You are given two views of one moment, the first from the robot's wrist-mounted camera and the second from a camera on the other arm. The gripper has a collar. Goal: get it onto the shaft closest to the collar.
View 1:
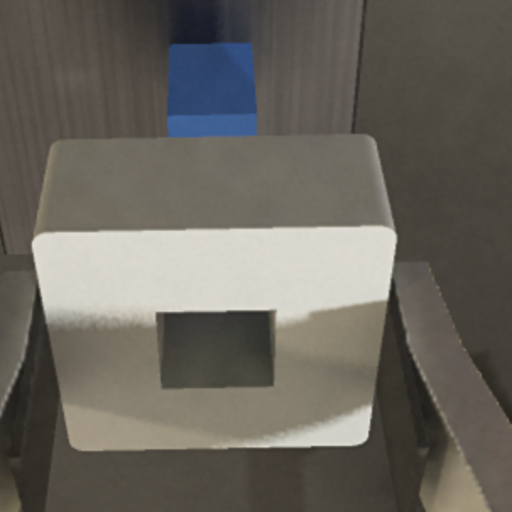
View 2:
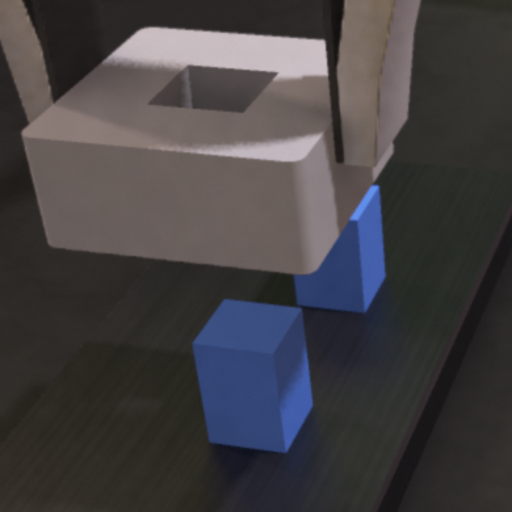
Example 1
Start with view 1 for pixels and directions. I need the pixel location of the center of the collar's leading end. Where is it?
(215, 254)
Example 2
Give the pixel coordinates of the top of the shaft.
(212, 150)
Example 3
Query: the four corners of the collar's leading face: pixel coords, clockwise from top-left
(47, 138), (377, 132), (352, 349), (82, 354)
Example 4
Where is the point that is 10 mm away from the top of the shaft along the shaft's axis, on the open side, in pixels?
(213, 185)
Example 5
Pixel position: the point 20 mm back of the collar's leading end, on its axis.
(216, 348)
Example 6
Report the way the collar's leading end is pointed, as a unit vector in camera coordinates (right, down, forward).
[-0.02, -0.66, 0.75]
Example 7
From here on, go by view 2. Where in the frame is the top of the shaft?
(247, 325)
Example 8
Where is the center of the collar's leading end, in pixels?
(230, 195)
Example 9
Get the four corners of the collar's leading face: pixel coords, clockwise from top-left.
(161, 127), (396, 148), (313, 277), (43, 247)
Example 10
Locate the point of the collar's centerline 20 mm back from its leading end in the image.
(214, 90)
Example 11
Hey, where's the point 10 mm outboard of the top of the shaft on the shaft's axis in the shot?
(241, 281)
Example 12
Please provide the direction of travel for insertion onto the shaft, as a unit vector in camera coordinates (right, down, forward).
[0.01, 0.79, 0.61]
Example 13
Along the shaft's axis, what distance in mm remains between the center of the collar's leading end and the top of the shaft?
27.9 mm
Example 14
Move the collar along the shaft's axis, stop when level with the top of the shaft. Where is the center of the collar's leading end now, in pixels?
(248, 324)
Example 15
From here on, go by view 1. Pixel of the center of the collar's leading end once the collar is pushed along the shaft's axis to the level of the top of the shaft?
(212, 149)
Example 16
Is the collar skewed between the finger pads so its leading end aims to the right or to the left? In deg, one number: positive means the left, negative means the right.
0
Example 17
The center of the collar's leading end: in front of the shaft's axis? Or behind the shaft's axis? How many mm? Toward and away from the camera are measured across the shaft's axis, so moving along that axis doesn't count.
In front, 0.3 mm
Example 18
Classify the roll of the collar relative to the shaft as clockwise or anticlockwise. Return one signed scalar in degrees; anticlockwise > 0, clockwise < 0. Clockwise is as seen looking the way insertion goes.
0
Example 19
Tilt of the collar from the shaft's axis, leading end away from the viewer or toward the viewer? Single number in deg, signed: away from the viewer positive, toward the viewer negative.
0
